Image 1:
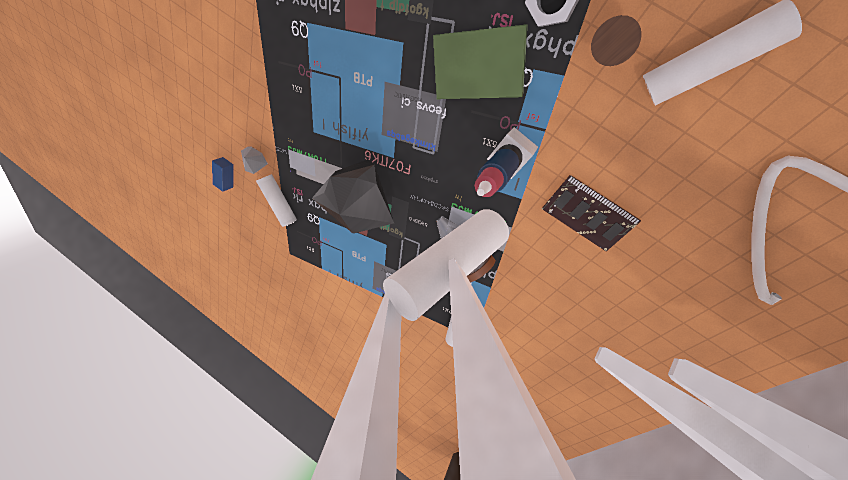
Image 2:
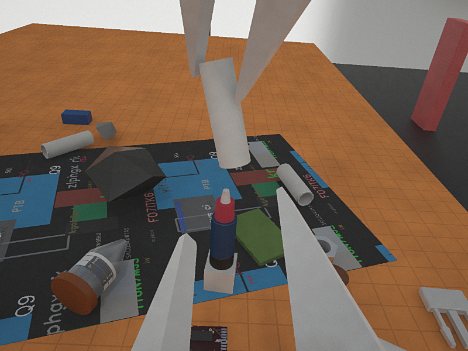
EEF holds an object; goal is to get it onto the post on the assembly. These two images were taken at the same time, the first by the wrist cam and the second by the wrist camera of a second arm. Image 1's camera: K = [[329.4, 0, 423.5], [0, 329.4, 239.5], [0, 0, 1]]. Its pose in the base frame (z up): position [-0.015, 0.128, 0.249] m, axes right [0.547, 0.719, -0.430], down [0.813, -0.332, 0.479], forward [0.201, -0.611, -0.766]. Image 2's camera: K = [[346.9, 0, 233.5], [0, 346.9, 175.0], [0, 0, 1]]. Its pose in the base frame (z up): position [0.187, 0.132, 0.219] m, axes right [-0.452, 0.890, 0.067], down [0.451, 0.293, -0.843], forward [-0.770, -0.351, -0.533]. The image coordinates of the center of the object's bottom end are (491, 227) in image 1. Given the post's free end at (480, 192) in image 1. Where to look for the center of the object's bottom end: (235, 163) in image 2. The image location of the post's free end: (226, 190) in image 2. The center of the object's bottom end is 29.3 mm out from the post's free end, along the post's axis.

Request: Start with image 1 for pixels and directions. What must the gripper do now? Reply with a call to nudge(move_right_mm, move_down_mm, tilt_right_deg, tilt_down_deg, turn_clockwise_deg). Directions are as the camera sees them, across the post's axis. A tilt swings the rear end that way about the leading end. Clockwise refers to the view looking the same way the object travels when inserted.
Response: nudge(-14.6, -2.8, 18, -7, 0)
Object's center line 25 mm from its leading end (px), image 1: (457, 254)
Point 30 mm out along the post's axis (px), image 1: (461, 216)
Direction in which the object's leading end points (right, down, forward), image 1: [0.69, -0.48, 0.54]
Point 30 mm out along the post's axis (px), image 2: (228, 150)
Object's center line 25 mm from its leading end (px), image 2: (227, 121)
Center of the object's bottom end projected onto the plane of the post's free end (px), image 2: (231, 203)
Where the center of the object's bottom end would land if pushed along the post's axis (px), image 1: (507, 202)

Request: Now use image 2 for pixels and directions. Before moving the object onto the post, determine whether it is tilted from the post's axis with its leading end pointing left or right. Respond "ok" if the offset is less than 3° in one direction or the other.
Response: Right

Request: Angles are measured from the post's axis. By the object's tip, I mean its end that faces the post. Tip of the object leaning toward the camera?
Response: Yes

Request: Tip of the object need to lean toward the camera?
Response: No

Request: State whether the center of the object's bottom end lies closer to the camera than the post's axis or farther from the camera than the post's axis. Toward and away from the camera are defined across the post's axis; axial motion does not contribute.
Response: Closer

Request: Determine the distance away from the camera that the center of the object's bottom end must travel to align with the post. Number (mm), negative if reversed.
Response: +14
